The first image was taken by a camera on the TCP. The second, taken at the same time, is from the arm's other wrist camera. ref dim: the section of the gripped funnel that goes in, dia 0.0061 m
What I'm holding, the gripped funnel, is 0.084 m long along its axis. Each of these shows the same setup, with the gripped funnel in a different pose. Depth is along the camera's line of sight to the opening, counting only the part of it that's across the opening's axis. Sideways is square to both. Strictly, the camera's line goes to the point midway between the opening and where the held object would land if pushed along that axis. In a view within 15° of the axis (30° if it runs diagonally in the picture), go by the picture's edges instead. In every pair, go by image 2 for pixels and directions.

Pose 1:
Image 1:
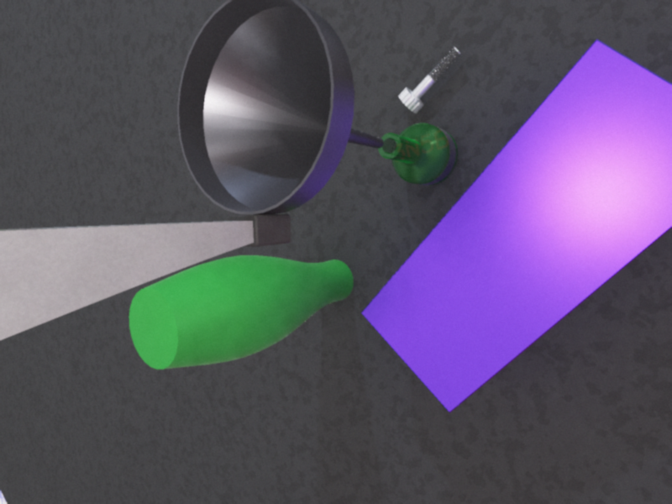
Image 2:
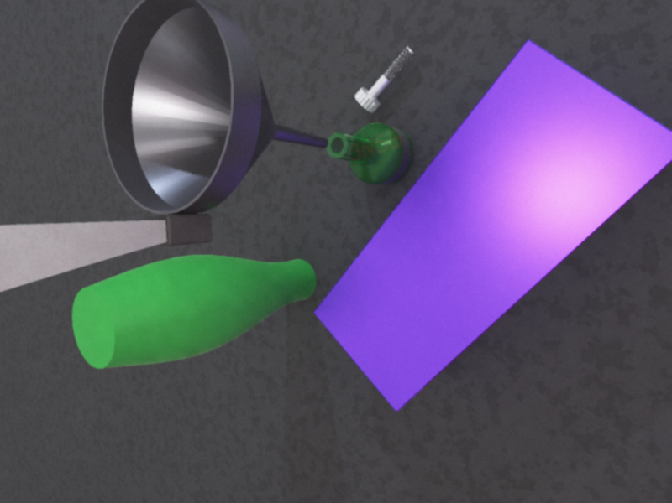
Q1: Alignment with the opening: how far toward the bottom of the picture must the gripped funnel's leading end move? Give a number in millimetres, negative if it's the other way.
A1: 0.0

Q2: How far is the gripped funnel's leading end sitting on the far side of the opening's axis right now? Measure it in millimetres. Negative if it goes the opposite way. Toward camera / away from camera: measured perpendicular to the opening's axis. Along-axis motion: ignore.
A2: 0.0
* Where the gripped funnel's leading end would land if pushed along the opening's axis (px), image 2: (337, 145)

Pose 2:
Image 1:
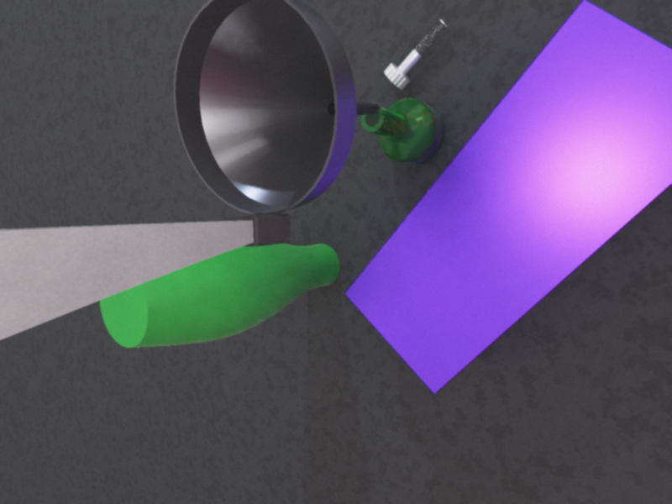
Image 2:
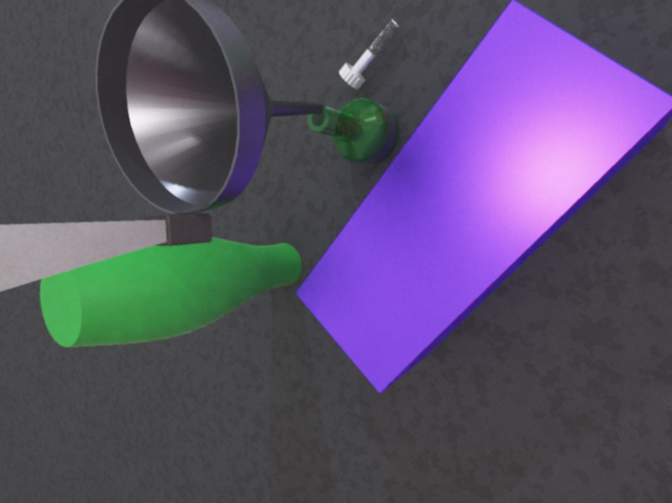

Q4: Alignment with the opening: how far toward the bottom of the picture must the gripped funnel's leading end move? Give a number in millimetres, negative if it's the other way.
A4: +4.4

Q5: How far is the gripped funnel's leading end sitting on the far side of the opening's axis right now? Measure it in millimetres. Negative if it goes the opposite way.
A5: -0.9
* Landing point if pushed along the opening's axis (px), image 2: (322, 109)

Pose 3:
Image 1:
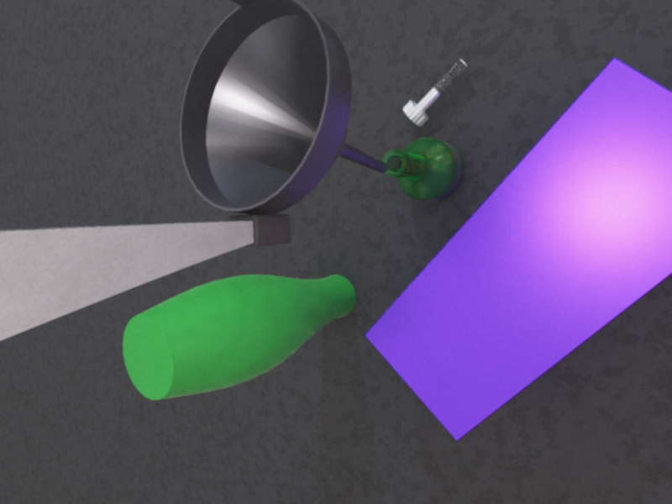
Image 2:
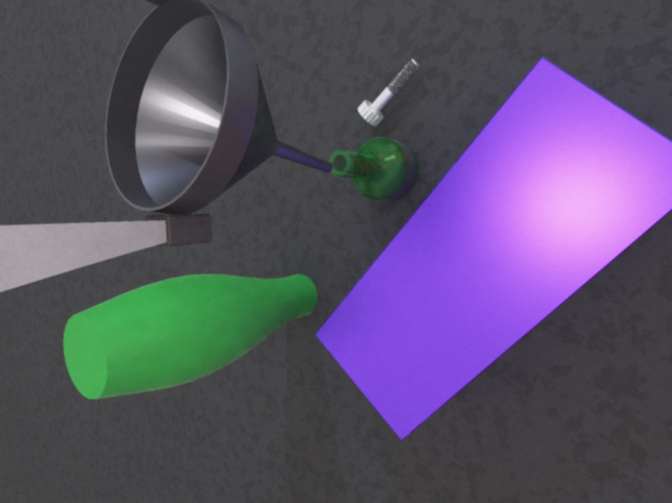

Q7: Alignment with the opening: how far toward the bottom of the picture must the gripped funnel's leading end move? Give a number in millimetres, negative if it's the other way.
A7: -2.7

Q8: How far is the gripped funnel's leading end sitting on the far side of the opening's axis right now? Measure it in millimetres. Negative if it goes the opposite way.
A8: +2.4
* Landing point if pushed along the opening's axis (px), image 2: (334, 168)
